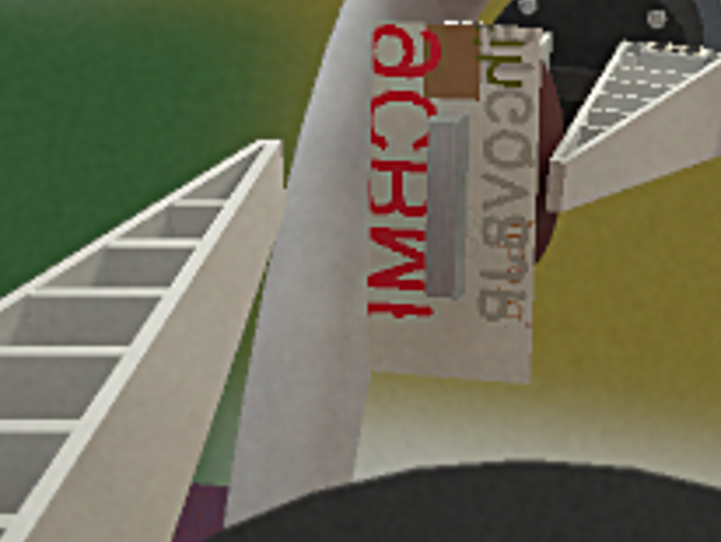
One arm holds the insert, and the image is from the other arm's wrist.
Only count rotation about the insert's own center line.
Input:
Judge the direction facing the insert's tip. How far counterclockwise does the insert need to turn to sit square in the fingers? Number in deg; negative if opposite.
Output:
-4
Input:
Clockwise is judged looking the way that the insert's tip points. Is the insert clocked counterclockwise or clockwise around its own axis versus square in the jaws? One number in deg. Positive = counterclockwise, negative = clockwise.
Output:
-4
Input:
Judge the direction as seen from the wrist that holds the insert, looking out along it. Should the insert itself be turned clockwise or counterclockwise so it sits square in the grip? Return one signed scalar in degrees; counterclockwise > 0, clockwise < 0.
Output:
4
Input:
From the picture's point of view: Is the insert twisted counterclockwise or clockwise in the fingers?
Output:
counterclockwise
